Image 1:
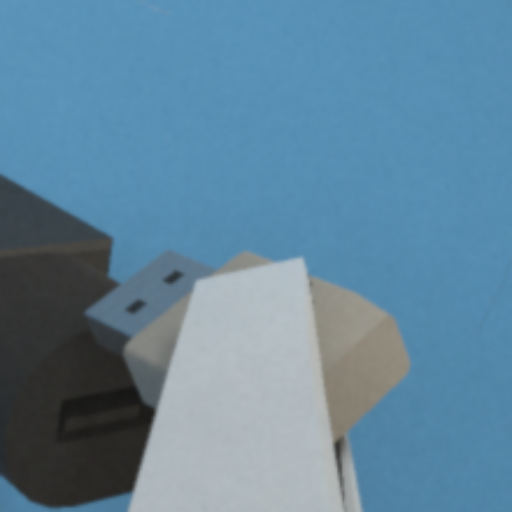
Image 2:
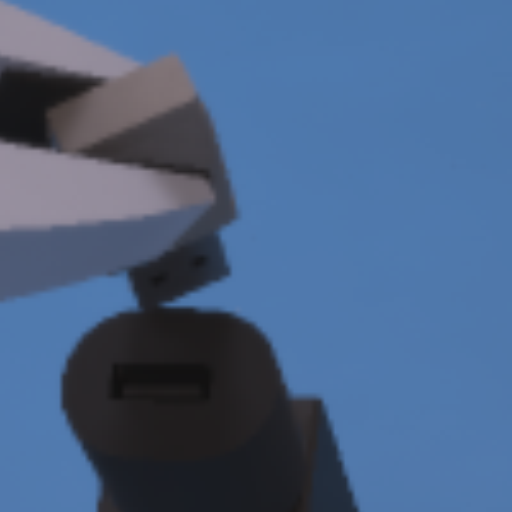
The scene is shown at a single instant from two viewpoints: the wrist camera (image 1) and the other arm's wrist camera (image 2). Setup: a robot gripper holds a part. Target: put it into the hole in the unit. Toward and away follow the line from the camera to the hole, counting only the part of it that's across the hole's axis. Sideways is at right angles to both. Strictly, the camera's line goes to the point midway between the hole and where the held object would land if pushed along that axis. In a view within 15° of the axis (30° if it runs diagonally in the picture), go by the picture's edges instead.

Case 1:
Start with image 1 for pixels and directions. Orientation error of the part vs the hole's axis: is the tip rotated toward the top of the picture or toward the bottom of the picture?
Down
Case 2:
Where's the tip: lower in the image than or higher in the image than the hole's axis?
Higher
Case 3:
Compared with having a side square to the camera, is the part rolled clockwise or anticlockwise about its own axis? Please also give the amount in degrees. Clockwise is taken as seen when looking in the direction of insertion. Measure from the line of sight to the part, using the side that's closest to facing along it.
34° clockwise
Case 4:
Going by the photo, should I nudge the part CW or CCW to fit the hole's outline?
Nudge it 30° CW.
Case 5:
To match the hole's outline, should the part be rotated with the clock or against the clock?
with
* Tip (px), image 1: (133, 295)
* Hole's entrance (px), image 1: (107, 412)
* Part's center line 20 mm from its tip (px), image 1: (241, 345)
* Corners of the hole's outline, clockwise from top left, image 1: (61, 400), (157, 381), (151, 424), (55, 444)
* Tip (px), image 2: (180, 281)
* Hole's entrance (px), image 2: (160, 382)
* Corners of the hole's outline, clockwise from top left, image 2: (113, 362), (213, 365), (208, 402), (108, 399)
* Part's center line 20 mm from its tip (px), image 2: (149, 188)
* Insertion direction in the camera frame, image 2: [0.21, 0.38, 0.90]
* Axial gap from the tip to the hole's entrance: 0.5 mm
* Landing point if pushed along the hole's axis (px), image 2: (181, 283)
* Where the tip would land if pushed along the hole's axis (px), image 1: (130, 294)
